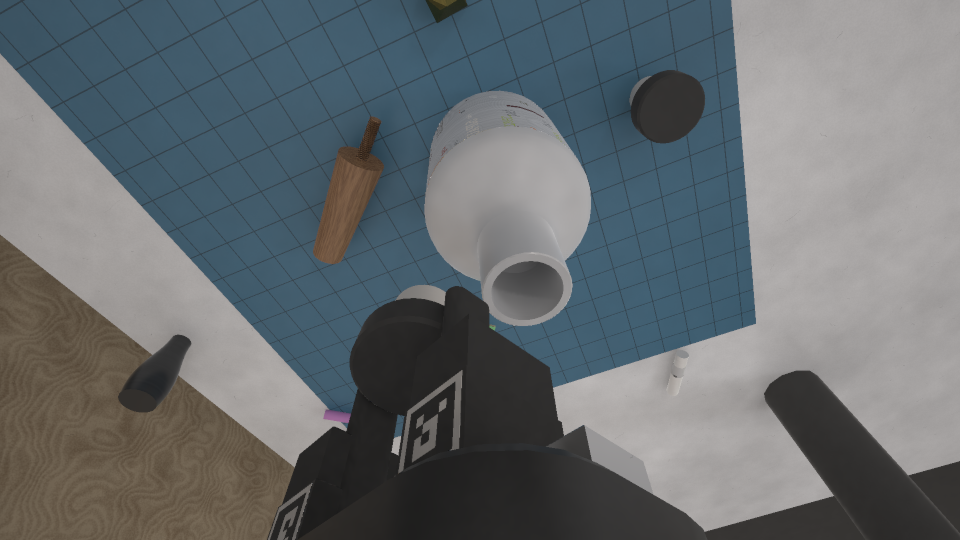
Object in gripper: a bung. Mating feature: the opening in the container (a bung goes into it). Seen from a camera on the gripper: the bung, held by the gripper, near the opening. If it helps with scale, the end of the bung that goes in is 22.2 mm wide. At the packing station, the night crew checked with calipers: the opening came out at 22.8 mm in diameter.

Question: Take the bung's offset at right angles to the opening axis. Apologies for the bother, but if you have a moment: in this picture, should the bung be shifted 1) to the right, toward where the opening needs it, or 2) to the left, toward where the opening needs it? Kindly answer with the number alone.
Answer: 1
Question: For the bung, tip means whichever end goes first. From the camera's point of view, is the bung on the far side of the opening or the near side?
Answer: The far side
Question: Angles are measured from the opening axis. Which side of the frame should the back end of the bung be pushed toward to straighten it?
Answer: Right
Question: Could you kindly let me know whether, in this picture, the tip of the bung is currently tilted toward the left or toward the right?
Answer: The tip is tilted toward the right.
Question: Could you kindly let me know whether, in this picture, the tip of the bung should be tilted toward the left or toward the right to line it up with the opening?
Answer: The tip should be tilted toward the left.
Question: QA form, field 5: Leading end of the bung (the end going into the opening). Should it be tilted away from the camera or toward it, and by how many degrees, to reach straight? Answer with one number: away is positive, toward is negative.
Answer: -9°
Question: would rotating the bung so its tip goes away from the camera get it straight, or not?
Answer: no
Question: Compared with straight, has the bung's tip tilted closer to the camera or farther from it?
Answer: Farther from the camera.
